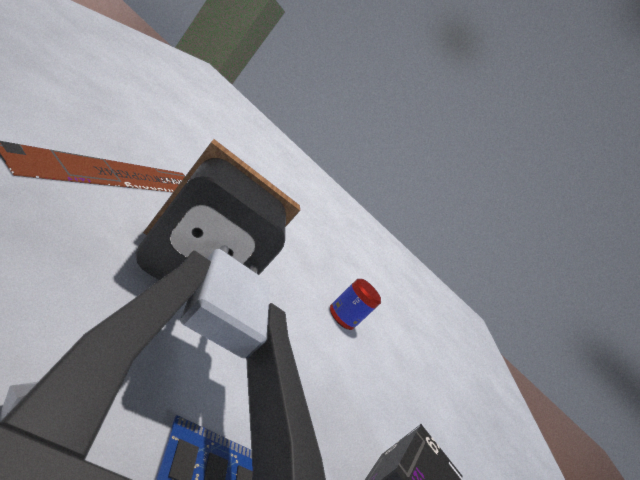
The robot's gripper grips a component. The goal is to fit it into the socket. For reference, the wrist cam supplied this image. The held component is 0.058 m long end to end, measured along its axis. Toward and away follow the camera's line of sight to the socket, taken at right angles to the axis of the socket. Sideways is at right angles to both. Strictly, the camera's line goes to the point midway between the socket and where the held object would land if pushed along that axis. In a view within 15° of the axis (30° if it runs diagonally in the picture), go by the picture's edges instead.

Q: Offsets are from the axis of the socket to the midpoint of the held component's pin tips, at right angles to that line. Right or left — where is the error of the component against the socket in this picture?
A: Right
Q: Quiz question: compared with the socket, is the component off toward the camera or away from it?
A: Away from it
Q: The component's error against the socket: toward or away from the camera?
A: Away
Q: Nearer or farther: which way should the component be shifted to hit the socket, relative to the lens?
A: Nearer
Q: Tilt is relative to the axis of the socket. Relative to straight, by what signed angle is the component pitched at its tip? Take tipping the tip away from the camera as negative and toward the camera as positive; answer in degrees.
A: +2°
